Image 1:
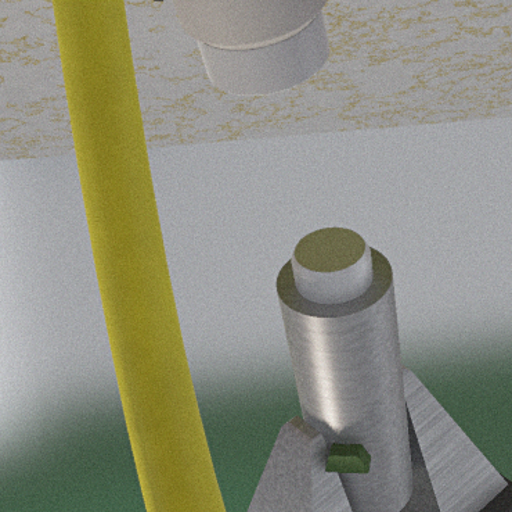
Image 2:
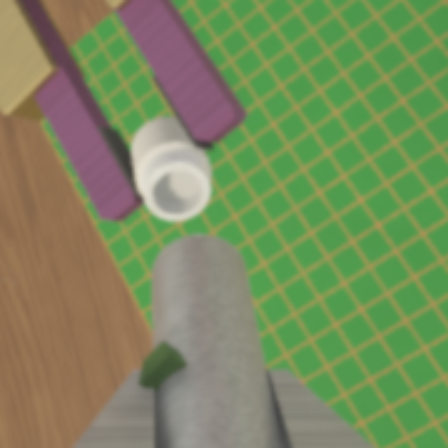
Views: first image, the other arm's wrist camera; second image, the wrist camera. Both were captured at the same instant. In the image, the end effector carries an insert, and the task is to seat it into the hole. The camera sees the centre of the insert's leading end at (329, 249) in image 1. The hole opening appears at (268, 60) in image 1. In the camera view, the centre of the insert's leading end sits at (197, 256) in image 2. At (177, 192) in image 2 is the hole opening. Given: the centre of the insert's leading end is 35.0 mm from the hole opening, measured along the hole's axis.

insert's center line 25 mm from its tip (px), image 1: (345, 354)
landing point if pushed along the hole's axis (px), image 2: (177, 180)

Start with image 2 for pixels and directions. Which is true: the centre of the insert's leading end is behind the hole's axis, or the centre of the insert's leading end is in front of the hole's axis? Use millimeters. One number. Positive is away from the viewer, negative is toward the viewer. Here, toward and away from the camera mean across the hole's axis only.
-3.7

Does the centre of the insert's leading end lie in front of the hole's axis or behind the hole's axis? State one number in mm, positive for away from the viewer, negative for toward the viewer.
-3.7

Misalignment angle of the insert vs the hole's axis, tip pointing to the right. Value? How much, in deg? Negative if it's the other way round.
5

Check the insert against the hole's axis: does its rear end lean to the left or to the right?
left
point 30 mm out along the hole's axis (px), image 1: (309, 217)
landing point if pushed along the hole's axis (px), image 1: (285, 69)
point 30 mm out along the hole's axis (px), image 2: (193, 257)
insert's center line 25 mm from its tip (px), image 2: (205, 331)
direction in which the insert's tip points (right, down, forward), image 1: [-0.08, -0.70, -0.71]
